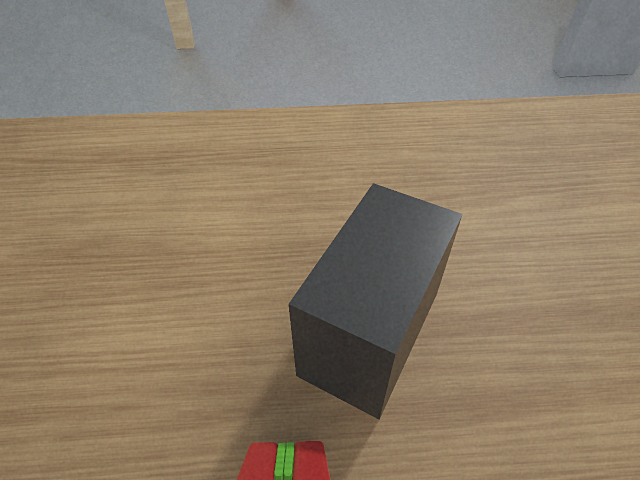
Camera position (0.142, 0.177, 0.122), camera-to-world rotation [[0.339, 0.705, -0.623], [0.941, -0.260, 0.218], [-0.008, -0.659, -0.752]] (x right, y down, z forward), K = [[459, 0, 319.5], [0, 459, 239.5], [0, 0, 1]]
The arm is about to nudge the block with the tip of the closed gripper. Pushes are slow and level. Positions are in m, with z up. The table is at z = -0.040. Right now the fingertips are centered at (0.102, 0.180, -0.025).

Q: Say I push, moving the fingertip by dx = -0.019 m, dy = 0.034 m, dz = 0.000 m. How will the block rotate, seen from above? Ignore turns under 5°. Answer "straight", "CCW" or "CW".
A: CCW

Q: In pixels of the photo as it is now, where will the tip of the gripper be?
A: (367, 372)
